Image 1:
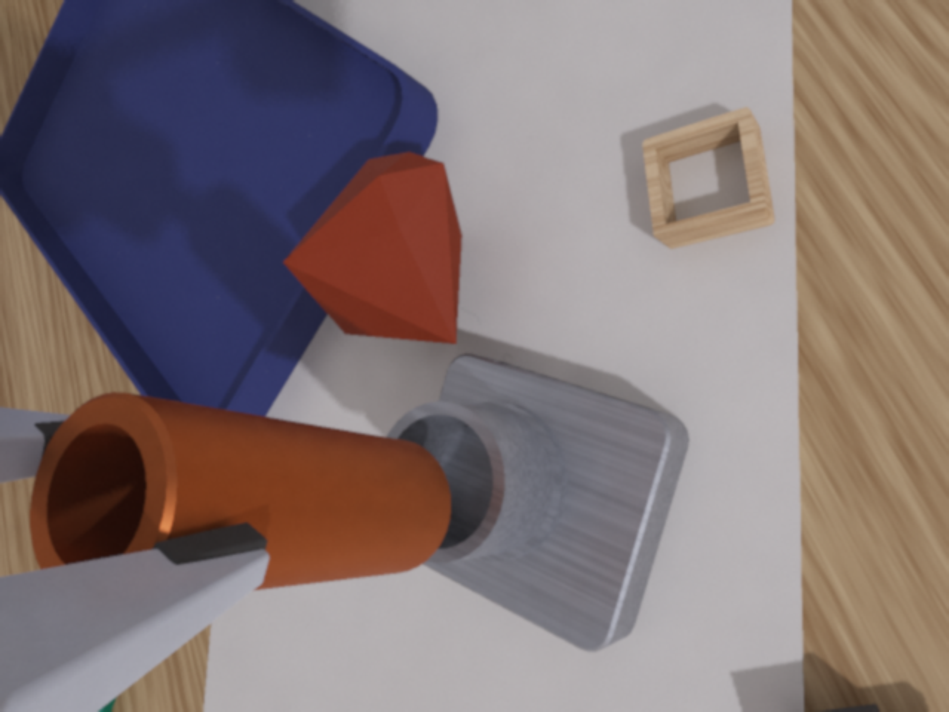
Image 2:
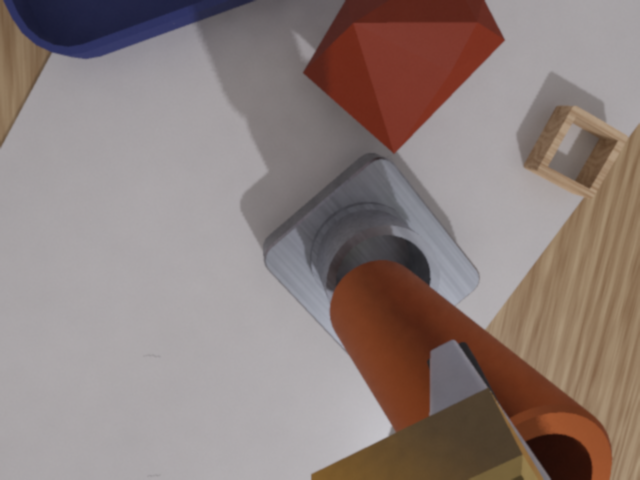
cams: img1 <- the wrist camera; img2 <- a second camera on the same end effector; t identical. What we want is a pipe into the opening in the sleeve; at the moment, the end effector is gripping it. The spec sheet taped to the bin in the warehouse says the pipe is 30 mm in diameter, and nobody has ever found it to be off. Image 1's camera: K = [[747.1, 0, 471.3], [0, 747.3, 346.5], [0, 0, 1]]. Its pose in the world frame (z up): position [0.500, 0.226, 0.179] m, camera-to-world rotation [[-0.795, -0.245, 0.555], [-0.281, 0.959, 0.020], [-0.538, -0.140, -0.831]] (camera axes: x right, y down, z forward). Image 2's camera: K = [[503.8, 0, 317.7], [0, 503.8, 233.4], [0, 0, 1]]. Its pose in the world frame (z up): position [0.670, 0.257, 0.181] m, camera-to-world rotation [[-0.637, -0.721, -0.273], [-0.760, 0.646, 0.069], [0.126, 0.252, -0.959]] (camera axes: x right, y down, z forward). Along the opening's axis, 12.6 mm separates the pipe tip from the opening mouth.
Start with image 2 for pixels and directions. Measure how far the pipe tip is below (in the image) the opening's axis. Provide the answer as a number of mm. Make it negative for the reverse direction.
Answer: 3.2
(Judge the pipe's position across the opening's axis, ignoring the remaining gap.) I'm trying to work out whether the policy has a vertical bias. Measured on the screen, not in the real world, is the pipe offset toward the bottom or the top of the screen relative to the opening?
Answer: Bottom
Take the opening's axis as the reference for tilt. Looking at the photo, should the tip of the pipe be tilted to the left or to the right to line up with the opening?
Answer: To the right.
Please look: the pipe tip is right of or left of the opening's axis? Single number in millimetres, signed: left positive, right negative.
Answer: 5.4
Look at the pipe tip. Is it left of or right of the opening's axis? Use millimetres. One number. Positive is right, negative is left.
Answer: -5.4
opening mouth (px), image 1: (436, 480)
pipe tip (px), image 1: (393, 505)
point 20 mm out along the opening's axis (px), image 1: (383, 481)
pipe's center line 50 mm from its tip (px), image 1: (234, 501)
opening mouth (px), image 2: (383, 282)
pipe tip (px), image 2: (376, 306)
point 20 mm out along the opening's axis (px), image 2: (401, 305)
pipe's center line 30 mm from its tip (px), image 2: (417, 353)
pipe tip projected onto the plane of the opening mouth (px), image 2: (367, 291)
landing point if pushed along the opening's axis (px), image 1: (425, 503)
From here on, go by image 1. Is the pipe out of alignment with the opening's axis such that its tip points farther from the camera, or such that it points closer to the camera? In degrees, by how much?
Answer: farther, 6°
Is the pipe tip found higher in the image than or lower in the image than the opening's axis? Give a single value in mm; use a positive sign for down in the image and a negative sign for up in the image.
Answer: 5.3
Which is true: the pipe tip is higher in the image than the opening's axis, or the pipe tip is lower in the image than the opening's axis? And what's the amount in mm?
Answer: lower, 5.3 mm
